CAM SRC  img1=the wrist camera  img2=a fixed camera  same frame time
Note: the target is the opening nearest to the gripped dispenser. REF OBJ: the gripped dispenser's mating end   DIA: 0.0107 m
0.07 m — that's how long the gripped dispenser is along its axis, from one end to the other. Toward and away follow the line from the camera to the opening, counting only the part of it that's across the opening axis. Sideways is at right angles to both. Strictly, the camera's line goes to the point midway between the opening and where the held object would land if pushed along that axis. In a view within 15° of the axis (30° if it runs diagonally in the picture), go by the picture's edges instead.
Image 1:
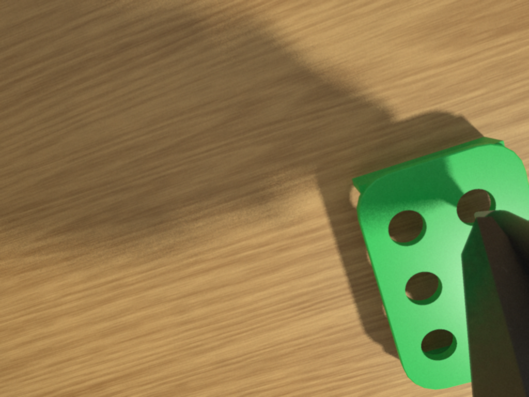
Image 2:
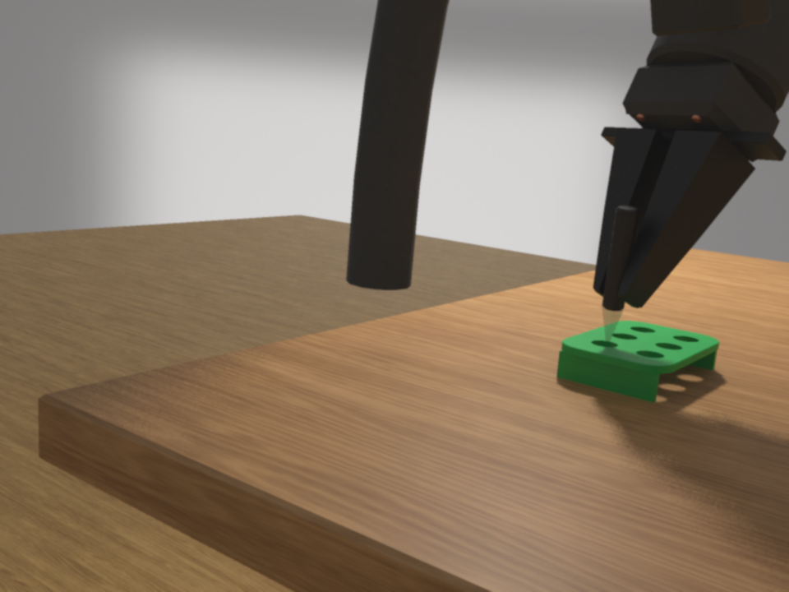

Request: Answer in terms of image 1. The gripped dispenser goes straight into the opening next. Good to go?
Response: No. Swing the gripped dispenser's back end 6.8° away from the viewer, pivoting on its leading end. Move the gripped dispenser 1.9 mm toward the top of the picture and 1.2 mm toward the viewer. Then slide it straight in.

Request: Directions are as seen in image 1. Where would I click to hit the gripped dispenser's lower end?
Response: (477, 214)

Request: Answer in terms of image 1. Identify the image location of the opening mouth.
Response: (476, 207)

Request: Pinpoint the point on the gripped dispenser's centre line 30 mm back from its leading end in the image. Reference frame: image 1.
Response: (517, 237)

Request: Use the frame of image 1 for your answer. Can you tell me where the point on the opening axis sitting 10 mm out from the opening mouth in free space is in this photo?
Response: (490, 215)

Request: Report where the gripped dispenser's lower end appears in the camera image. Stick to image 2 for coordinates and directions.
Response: (607, 340)

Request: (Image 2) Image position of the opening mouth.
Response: (604, 343)

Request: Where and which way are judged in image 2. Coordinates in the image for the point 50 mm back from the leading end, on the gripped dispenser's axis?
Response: (622, 246)

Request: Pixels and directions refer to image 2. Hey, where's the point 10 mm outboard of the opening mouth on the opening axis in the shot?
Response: (606, 324)

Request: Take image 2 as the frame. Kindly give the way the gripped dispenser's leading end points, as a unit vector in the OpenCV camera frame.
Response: [-0.06, 0.95, 0.32]

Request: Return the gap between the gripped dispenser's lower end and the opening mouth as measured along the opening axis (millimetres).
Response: 1.3 mm

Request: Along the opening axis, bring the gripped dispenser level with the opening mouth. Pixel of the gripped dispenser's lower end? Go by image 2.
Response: (607, 343)

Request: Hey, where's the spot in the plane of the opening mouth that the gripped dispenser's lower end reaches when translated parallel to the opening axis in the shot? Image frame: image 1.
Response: (475, 213)
